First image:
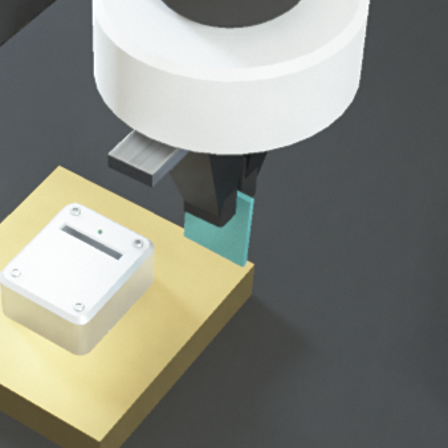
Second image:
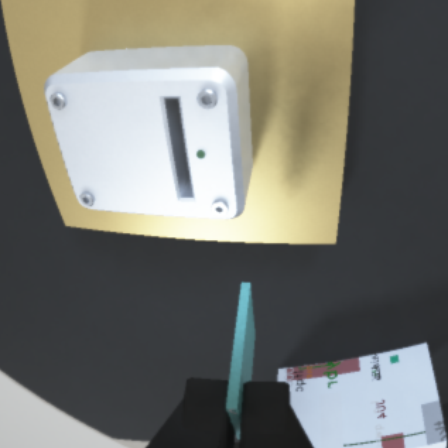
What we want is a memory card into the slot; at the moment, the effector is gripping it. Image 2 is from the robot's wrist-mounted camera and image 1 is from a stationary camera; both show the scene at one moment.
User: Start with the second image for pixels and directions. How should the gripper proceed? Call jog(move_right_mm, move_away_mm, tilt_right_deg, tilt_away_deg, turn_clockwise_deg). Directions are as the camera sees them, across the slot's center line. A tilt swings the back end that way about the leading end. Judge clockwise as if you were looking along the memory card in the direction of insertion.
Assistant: jog(-25.2, -35.8, -1, 0, -1)
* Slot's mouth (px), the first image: (91, 241)
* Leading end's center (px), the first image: (214, 250)
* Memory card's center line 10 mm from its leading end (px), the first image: (216, 230)
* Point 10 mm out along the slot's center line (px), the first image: (91, 221)
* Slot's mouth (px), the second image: (178, 153)
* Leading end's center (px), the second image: (249, 310)
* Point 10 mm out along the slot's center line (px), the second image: (164, 180)
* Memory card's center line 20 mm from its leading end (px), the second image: (242, 378)
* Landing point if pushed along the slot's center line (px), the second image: (252, 283)
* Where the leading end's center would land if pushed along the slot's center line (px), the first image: (213, 267)
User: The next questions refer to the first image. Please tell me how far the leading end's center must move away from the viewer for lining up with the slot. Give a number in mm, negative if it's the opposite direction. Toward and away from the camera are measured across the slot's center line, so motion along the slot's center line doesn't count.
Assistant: +11.5
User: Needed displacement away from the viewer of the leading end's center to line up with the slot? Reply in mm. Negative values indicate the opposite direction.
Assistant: +11.5
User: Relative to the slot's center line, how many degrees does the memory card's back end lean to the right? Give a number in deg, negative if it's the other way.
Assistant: +1
